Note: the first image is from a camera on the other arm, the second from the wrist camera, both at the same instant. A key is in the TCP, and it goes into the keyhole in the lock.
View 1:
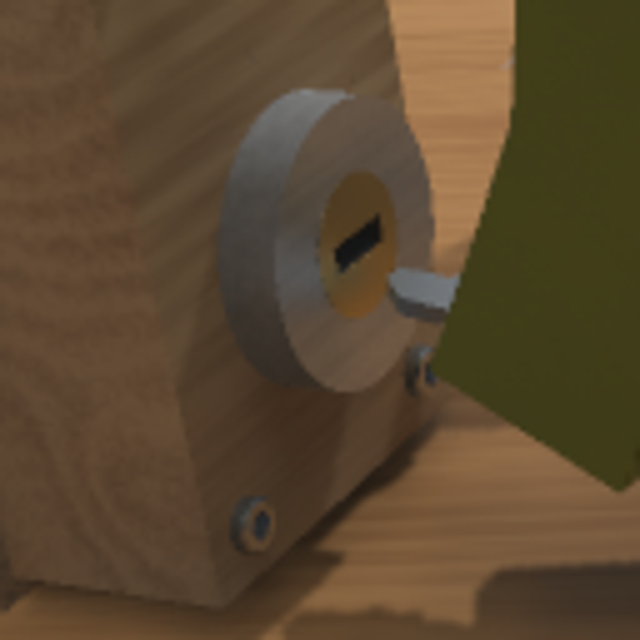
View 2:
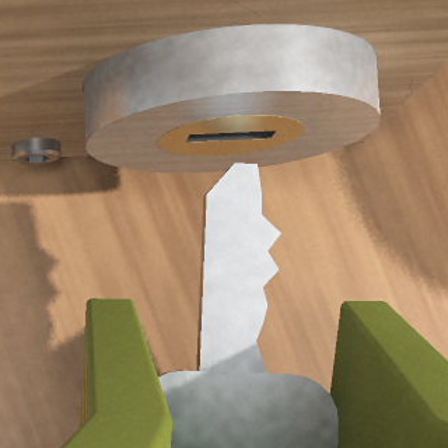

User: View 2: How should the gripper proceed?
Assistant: Swing the key's rear end 6° right and 6° toward the camera, pivoting on its tip. Move the key 1 mm left and 5 mm toward the camera. Then slide it straight in.
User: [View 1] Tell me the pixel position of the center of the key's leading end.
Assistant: (393,281)
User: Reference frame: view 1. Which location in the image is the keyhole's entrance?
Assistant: (358,244)
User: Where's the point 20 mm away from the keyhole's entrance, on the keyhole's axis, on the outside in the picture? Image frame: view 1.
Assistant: (561,264)
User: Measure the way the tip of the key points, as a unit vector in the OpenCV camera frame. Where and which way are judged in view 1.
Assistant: [-0.90, -0.26, 0.34]
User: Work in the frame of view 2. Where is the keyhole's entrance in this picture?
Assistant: (230,136)
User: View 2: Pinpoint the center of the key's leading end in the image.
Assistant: (244,164)
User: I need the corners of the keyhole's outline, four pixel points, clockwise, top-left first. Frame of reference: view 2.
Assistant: (189,134), (276,130), (270,138), (185,142)
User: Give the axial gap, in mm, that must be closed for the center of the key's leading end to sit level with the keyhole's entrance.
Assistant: 2 mm
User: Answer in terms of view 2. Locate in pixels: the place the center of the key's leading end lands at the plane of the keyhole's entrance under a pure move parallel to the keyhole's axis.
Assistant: (243,148)
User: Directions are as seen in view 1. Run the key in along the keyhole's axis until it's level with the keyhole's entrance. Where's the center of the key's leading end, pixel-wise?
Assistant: (377,280)
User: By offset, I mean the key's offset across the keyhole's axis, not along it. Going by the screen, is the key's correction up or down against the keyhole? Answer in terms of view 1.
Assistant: The correction is up on the screen.
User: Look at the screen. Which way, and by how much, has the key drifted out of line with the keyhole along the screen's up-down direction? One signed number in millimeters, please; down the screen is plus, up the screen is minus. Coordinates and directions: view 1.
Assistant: +3 mm
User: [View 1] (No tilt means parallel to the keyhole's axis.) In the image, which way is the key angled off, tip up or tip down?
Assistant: Tip up
